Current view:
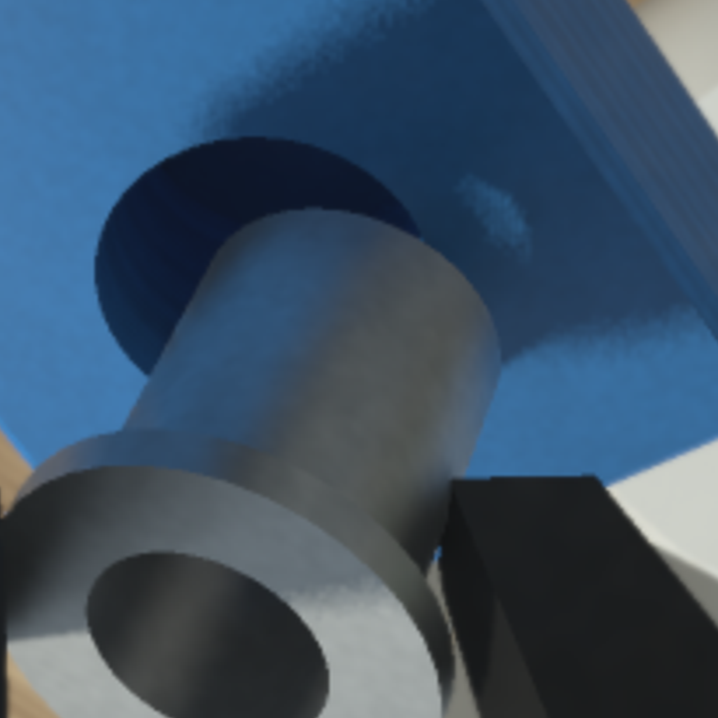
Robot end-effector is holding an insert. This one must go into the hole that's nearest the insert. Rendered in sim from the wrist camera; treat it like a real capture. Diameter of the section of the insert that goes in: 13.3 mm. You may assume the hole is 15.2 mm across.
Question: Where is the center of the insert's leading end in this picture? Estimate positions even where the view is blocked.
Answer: (348, 333)

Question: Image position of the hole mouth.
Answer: (261, 283)

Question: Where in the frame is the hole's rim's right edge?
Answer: (432, 303)

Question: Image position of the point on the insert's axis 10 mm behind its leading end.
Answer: (278, 487)

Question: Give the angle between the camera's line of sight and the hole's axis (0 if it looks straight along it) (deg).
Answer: 33

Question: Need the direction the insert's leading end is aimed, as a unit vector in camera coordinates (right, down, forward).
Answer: [0.42, -0.52, 0.75]

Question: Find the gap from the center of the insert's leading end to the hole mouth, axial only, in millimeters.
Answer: 3

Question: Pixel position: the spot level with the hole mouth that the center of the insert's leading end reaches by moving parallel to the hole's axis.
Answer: (351, 292)

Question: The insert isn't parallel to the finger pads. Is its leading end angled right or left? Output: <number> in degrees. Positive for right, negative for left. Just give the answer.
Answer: 24

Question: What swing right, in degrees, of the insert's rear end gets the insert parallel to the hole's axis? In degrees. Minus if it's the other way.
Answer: 14

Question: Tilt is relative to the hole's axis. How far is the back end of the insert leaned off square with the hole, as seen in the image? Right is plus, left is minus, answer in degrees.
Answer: -14°

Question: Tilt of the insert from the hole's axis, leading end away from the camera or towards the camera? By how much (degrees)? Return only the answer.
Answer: 8° towards

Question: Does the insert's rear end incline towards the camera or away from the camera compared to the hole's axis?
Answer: away
